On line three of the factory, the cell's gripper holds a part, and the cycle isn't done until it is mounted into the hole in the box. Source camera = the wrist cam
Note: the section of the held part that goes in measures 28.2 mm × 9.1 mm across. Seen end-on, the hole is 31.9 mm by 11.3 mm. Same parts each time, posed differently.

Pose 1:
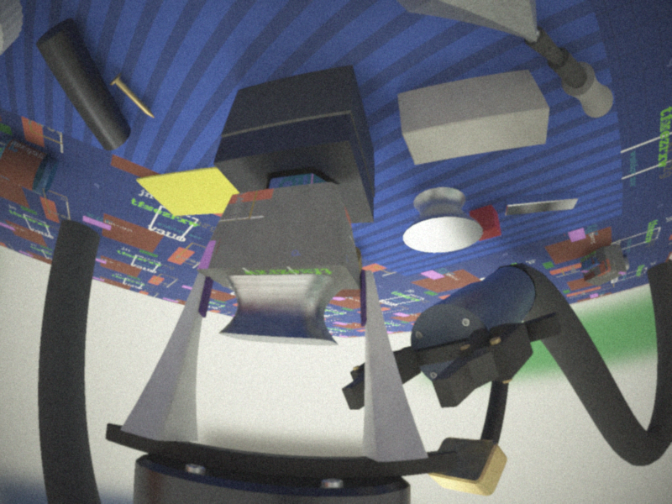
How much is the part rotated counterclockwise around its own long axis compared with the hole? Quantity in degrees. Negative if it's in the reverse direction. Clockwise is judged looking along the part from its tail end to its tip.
0

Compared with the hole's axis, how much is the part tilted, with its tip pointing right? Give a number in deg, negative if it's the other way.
0
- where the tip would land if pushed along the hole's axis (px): (296, 178)
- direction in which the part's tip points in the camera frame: [0.05, -0.92, 0.39]

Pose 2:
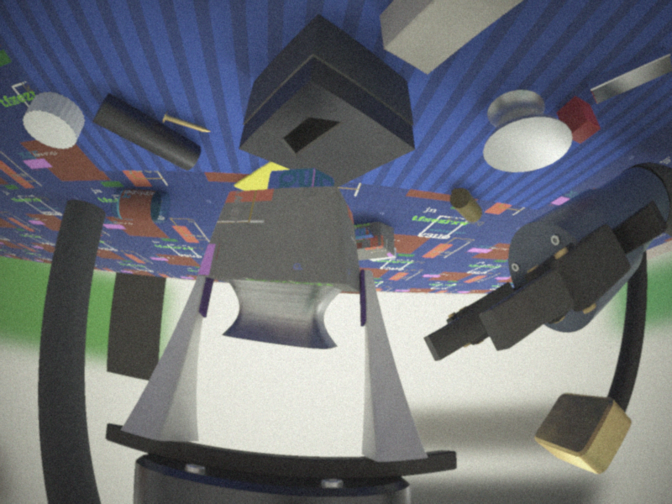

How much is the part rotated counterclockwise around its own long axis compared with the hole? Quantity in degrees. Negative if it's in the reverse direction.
-36

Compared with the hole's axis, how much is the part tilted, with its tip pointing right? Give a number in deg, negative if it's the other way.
+2
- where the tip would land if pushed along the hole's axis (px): (301, 129)
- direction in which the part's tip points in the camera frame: [0.07, -0.97, 0.22]

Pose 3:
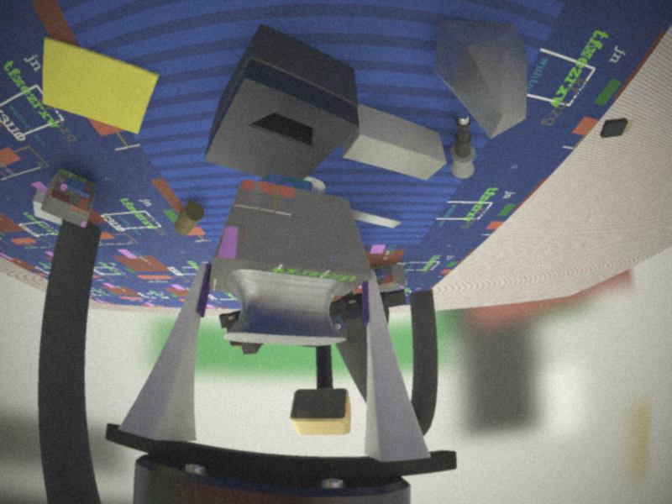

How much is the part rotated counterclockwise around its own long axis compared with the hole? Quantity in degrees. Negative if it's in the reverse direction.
+11
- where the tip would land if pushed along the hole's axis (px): (291, 131)
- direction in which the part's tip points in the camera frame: [-0.04, -0.91, 0.41]

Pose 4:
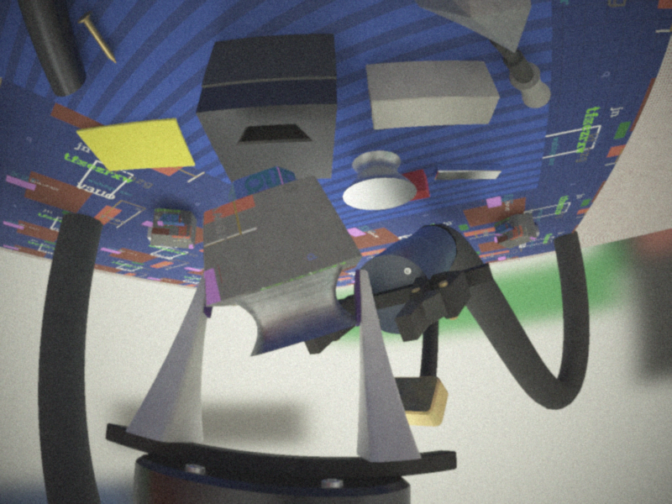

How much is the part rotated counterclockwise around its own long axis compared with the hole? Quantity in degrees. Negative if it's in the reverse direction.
+3

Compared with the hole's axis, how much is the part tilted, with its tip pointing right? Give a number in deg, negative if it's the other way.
-17
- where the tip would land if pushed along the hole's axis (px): (261, 129)
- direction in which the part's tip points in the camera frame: [-0.32, -0.94, 0.16]

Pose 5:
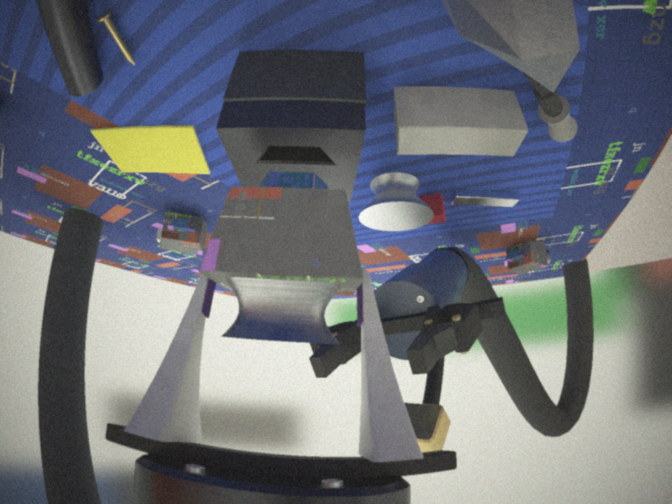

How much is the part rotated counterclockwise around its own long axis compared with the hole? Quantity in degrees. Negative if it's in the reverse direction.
0

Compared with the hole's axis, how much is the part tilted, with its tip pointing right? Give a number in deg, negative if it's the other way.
0
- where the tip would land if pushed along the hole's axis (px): (294, 155)
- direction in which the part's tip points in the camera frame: [0.02, -0.96, 0.30]

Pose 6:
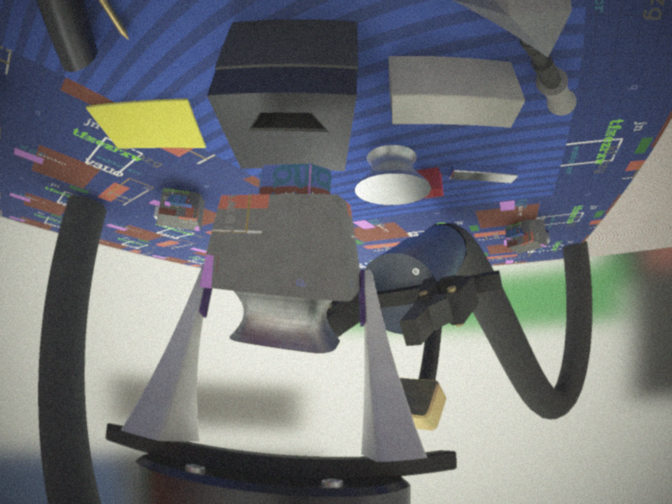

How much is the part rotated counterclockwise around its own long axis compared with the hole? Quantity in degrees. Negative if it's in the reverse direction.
+13

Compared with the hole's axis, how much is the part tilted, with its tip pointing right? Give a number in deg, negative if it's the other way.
-2
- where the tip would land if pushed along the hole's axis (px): (296, 114)
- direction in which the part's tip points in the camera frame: [0.04, -1.00, -0.02]

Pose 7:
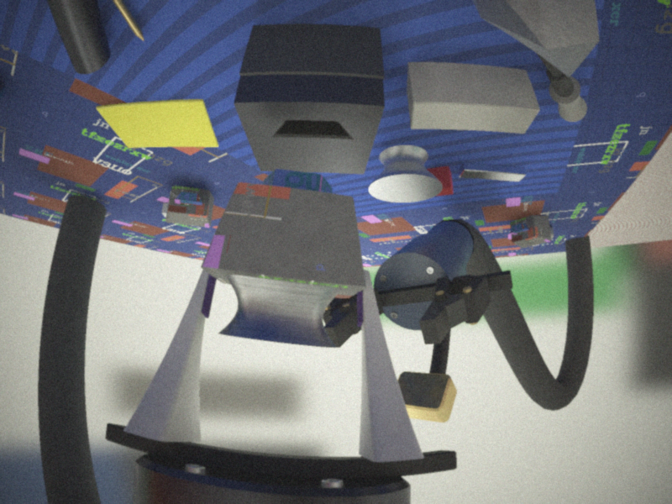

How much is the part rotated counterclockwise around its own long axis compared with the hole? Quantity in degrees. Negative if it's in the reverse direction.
-5

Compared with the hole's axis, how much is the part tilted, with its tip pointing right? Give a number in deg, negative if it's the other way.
+4
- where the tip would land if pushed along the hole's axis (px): (302, 131)
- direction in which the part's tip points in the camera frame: [0.09, -0.96, 0.27]

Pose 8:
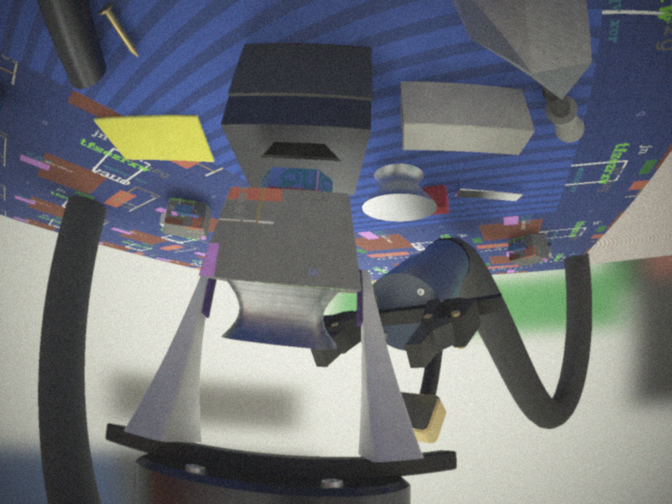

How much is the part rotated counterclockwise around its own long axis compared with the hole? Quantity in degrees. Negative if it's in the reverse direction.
+2

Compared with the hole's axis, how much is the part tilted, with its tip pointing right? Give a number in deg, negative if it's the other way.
+1
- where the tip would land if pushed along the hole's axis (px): (299, 145)
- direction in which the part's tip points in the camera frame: [0.07, -0.98, 0.17]
